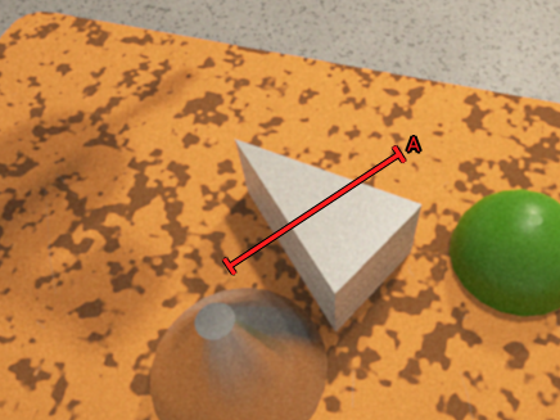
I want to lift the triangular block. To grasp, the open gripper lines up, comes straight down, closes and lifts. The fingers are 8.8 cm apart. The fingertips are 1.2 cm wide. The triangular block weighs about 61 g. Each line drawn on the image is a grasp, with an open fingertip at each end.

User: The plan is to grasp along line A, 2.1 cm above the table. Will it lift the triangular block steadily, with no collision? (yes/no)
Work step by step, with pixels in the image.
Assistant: Open fingertips: [229, 266] and [399, 154]
Way in: clear.
The fingers overlap it by 1.5 cm from their tips.
Width at the pads: 2.8 cm
Once gripped, the pads press on it about 20° from head-on.
Weight: about 61 g
Center of mass: [328, 232], 1.0 cm horizontally from the middle of where it's gripped
The pads can hold that.
Answer: yes
